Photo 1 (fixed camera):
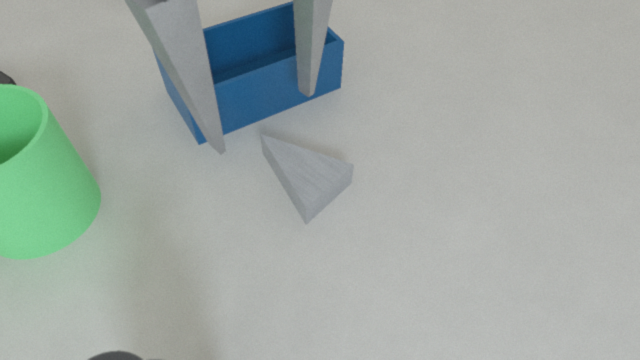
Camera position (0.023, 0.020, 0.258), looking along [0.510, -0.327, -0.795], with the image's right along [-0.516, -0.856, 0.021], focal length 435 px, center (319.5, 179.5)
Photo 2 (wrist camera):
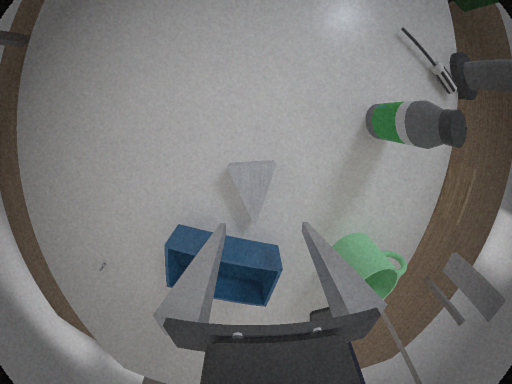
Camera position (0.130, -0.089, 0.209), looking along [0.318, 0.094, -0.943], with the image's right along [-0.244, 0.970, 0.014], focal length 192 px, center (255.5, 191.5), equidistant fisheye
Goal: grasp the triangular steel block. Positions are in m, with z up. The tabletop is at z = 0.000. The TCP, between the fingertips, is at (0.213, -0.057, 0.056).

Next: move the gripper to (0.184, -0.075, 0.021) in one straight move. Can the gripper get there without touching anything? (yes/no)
yes

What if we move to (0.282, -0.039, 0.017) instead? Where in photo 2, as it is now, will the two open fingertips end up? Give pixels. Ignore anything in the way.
(234, 259) and (289, 258)

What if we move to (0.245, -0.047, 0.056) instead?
(230, 255) and (300, 254)

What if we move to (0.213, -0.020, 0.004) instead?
(262, 212) and (320, 211)

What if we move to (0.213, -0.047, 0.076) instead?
(235, 242) and (318, 240)
